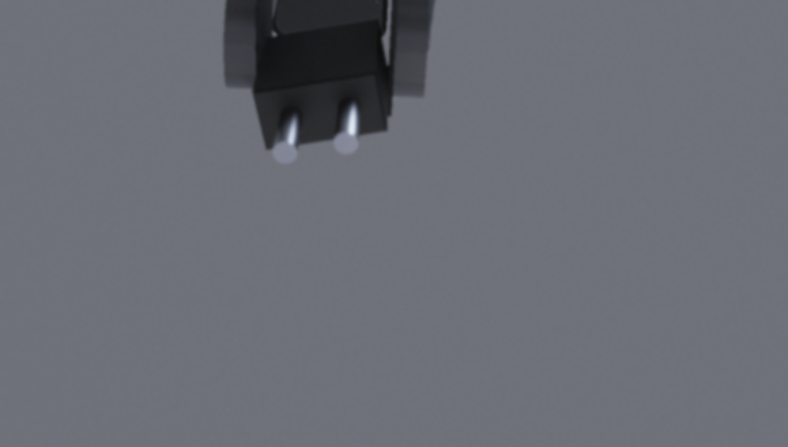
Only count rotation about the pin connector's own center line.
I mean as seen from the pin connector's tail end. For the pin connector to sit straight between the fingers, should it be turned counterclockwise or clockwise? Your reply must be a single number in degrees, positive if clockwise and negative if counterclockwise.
-13
